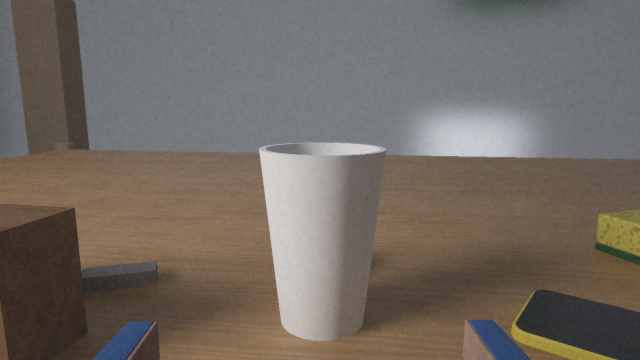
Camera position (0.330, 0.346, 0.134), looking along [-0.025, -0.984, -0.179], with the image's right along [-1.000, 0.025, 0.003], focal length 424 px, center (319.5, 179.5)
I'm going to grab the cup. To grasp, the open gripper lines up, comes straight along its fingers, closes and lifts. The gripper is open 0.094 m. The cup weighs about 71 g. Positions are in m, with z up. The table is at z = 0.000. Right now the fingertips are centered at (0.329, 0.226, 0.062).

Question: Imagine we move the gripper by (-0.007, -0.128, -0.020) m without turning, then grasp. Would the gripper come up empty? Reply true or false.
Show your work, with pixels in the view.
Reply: Open fingertips: (245, 255) and (398, 254)
Their height above the table: 0.043 m
Way in: clear.
The fingers overlap it by 0.030 m from their tips.
Width at the pads: 0.060 m
Once gripped, the pads press on it about 5° from head-on.
Weight: about 71 g
Center of mass: (322, 239)
The pads can hold that.
Answer: false
